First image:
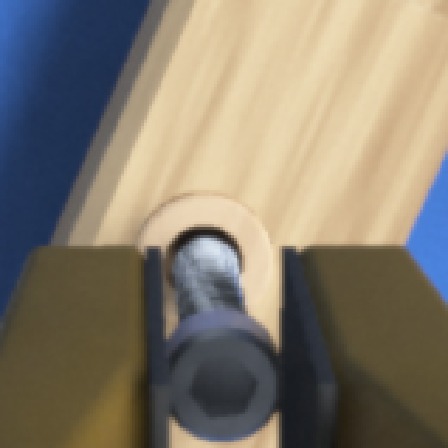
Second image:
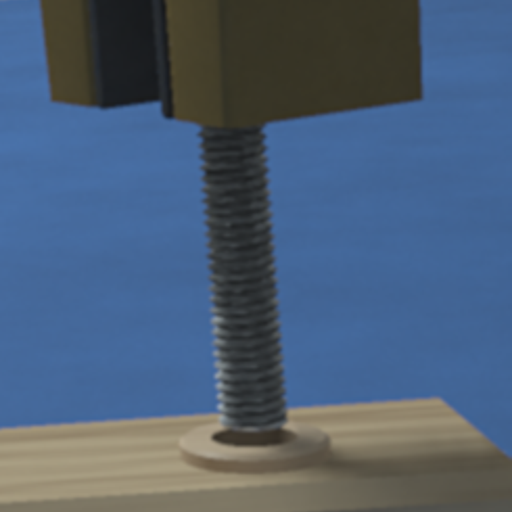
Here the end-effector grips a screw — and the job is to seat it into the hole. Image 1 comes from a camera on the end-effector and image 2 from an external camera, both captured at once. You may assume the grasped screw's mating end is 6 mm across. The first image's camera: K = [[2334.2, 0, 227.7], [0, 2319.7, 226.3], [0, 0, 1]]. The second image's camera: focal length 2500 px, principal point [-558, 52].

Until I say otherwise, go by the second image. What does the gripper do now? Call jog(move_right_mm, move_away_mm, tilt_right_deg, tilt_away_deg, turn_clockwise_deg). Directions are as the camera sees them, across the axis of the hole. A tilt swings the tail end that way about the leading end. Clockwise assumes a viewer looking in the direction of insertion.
jog(-0.1, -0.2, 0, 0, 0)
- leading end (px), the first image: [205, 268]
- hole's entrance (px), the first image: [203, 263]
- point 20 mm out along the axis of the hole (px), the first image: [212, 325]
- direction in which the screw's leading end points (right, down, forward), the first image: [-0.05, -0.24, 0.97]
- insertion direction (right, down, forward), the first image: [-0.04, -0.24, 0.97]
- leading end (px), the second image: [253, 423]
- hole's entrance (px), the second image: [253, 436]
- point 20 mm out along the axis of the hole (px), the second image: [237, 212]
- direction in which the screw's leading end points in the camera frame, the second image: [0.10, 0.99, 0.08]
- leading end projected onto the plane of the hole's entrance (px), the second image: [254, 436]
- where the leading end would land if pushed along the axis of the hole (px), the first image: [204, 265]
